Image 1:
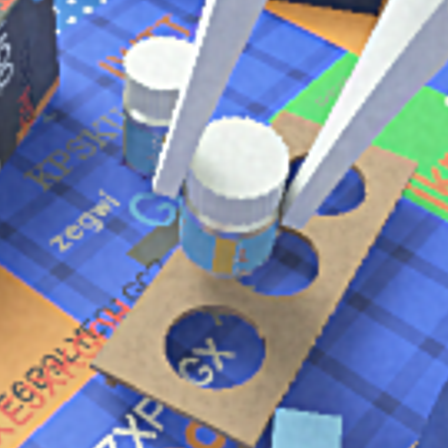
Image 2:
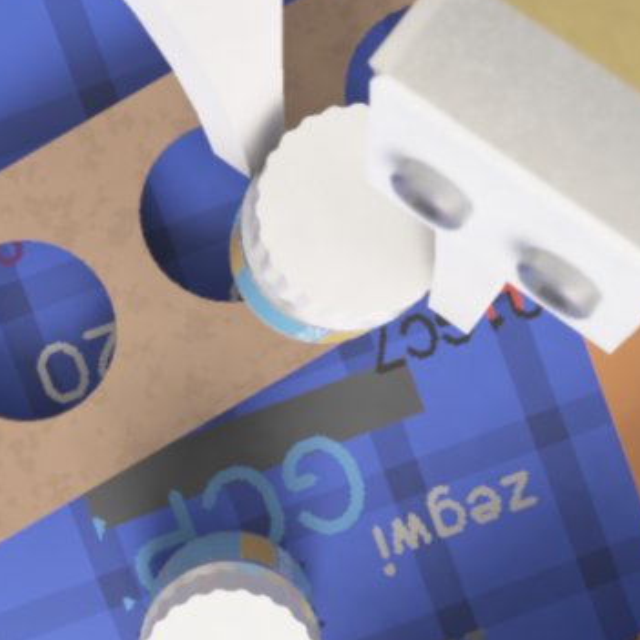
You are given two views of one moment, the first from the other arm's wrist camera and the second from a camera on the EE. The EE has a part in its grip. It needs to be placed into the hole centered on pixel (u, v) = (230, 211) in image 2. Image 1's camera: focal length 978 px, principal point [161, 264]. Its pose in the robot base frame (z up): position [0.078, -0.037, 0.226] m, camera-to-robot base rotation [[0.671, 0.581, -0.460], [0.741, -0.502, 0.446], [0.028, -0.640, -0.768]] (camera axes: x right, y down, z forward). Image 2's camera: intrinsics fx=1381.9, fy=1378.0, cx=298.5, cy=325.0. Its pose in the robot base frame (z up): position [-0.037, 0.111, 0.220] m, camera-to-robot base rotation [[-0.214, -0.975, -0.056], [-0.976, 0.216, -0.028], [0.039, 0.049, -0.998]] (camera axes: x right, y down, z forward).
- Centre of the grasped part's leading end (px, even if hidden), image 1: [225, 241]
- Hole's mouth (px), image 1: [272, 258]
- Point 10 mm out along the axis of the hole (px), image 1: [277, 235]
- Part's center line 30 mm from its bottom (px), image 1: [235, 177]
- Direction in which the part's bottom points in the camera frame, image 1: [-0.03, 0.51, 0.86]
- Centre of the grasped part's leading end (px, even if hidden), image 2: [319, 253]
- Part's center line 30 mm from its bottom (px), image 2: [351, 220]
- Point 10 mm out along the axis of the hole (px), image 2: [229, 209]
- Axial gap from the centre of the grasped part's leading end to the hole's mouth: 8 mm
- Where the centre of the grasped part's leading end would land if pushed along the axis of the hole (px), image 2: [316, 253]
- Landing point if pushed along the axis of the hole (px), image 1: [223, 260]
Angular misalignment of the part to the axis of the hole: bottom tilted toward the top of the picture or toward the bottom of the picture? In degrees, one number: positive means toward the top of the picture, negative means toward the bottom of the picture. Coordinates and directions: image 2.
-7.7
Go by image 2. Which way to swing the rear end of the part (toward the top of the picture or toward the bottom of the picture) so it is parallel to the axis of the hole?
Down
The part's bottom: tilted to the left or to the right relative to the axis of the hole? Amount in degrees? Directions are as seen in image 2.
Left, 4.4°
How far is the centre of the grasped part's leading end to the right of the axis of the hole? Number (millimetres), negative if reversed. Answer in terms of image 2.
13
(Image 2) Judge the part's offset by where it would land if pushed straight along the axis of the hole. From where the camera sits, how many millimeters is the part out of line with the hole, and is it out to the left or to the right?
13 mm, to the right
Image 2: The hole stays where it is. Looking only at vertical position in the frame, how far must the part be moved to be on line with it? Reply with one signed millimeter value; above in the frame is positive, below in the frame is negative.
+6 mm
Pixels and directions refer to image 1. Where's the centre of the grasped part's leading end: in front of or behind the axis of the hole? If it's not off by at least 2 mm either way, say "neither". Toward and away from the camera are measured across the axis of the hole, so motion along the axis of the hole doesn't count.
In front
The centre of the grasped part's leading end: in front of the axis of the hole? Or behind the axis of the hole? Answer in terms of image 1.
In front
